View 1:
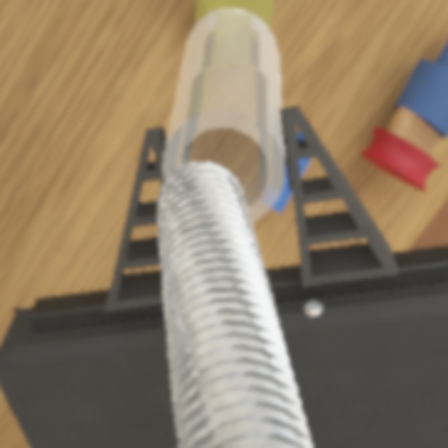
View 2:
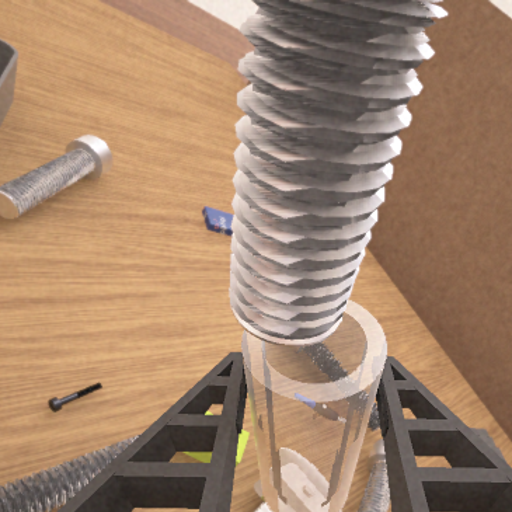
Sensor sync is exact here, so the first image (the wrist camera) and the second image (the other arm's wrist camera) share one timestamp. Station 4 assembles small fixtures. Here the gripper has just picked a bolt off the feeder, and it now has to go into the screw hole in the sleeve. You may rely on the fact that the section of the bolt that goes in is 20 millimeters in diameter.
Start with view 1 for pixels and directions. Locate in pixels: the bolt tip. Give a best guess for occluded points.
[200, 203]
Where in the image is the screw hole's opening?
[223, 172]
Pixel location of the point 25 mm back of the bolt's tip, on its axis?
[211, 262]
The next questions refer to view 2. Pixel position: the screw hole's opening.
[314, 340]
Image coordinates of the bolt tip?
[286, 306]
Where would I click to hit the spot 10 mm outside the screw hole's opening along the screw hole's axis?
[316, 302]
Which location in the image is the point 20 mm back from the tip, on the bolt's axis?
[306, 200]
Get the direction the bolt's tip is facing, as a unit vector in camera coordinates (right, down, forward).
[-0.17, 0.67, 0.73]
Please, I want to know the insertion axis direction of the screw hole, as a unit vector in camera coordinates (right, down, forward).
[-0.03, 0.67, 0.74]
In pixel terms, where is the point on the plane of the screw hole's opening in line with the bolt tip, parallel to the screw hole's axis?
[287, 345]
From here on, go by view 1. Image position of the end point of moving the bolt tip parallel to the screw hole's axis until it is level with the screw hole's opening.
[203, 181]
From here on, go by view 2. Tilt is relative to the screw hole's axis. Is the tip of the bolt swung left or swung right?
It's swung left.
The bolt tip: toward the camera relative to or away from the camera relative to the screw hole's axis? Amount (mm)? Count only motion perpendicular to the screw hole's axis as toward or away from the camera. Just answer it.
1 mm toward
